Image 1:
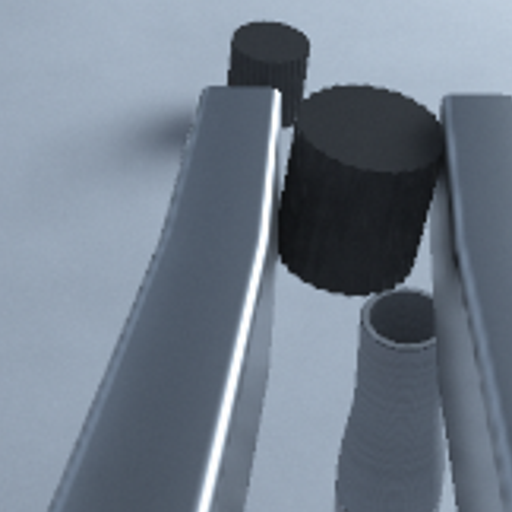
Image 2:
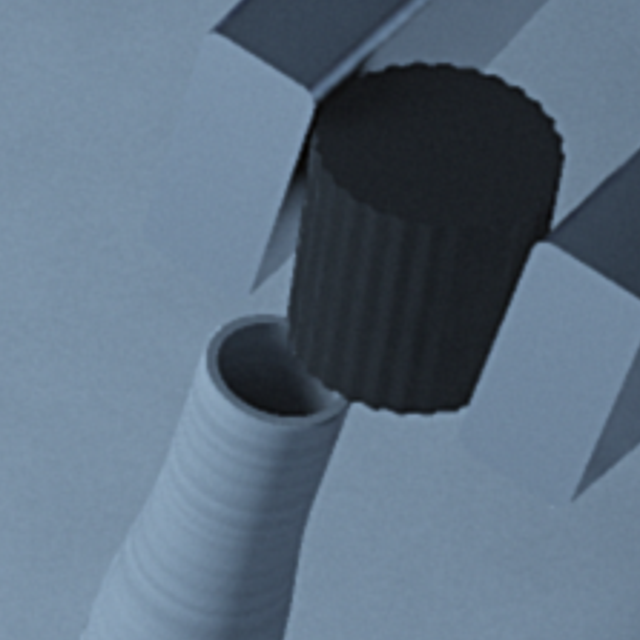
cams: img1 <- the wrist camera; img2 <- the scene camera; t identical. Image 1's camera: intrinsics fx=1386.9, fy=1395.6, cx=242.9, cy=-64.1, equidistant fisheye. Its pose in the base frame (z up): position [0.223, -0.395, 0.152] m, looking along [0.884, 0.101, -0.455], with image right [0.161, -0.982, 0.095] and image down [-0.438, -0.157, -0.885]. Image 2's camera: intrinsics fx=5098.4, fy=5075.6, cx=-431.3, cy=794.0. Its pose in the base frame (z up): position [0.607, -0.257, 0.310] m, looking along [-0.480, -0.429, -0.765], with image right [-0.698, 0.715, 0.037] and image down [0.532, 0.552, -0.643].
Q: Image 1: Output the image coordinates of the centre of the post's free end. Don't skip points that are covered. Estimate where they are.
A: [406, 317]

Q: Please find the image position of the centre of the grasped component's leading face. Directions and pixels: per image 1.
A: [344, 248]

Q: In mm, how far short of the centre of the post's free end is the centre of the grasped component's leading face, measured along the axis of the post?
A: 11.4 mm

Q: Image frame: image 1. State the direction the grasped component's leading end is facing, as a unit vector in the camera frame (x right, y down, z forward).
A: [-0.14, 0.88, 0.45]

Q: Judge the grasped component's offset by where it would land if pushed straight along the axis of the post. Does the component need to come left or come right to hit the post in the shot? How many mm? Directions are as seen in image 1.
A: Right, 8.7 mm

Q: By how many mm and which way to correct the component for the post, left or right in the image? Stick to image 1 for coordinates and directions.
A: 8.7 mm right

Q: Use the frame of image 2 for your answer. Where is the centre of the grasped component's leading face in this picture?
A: [406, 331]

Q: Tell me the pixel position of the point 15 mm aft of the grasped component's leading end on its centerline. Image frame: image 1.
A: [366, 153]

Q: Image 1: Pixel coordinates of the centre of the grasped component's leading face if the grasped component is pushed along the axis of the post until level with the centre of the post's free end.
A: [340, 313]

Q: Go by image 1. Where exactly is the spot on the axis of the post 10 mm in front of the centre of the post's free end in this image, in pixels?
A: [412, 260]

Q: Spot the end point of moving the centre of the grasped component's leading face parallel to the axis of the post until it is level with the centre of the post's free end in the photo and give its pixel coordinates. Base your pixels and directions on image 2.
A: [368, 431]

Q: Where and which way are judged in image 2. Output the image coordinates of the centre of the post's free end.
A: [279, 369]

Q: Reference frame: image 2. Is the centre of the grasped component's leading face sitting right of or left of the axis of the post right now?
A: Right

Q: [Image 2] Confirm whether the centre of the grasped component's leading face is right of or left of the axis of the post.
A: Right

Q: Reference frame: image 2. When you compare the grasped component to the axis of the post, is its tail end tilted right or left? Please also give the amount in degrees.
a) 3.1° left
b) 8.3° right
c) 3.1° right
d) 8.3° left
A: d

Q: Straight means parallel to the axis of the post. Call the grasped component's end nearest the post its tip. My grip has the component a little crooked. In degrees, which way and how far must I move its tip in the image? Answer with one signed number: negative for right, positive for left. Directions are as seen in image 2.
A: 8.3°
